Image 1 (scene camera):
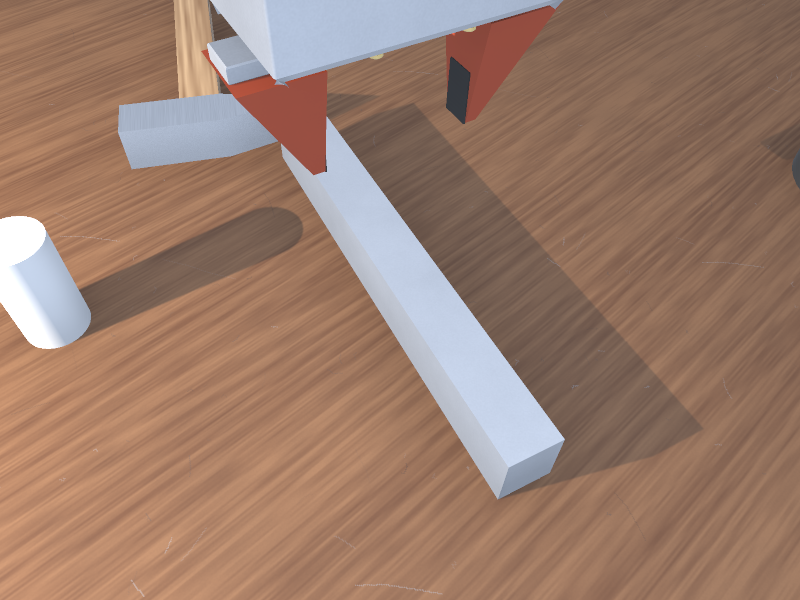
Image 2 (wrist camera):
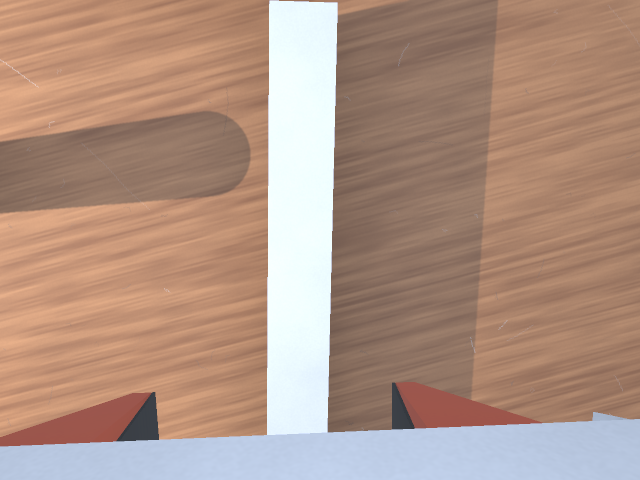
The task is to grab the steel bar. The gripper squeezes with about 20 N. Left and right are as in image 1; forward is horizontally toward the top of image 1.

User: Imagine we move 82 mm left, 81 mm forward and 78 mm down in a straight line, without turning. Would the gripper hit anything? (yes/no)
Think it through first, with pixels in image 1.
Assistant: Path of the gripper's tip: [389, 138] to [241, 161]
Height above the table: 96 mm to 18 mm
After 120 mm, a finger hits the steel bar at [303, 135].
Answer: yes
